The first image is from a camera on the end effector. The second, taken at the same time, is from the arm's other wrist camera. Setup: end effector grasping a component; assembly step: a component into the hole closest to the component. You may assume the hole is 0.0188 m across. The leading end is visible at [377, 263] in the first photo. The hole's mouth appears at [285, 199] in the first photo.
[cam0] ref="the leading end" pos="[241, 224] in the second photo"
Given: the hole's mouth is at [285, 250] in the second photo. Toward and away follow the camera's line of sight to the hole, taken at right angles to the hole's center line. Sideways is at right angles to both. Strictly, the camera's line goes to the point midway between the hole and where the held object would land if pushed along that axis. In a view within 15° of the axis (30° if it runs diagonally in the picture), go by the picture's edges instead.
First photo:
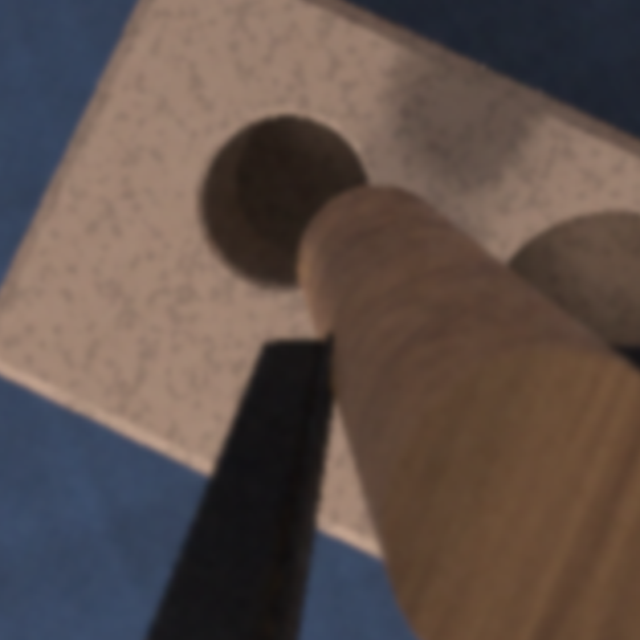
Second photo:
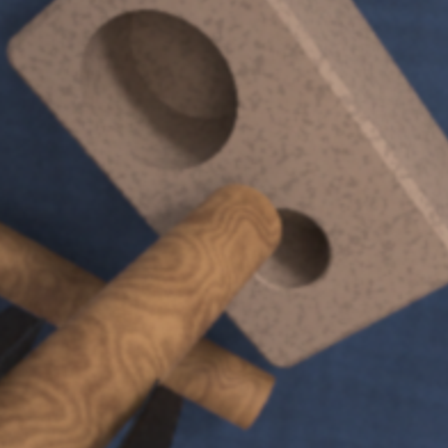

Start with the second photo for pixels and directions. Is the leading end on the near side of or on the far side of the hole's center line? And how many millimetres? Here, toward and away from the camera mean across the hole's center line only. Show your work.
Leading end at [241, 224], hole at [285, 250]
Gap along the axis ≈ 8.9 mm
Pushed straight in, it lands at [252, 204]
Its miss has a component of 26.2 px to the near side
Scale that way ≈ 4.16 px/mm
Offset = 26.2 / 4.16 = 6.3 mm
So: 6.3 mm to the near side

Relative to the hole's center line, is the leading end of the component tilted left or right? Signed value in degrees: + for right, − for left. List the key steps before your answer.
Leading end at [241, 224]
50 mm back along its center line: [119, 348]
If it were straight, that would be at [158, 372]
The difference has a component of 45.3 px left
At about 6.6 px/mm, that's 45.3 / 6.6 = 6.9 mm
Its back end leans asin(6.9 / 50) = 8° that way, so its leading end points right
So: 8

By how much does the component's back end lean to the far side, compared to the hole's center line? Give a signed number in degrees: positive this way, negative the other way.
-1

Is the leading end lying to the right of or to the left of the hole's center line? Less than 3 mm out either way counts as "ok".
left
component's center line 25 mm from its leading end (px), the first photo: [401, 299]
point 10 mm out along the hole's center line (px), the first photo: [276, 208]
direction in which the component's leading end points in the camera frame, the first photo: [-0.13, 0.07, 0.99]
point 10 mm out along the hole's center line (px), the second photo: [274, 274]
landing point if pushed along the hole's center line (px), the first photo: [381, 253]

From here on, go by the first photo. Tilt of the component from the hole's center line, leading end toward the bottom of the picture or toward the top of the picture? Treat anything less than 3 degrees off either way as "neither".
neither
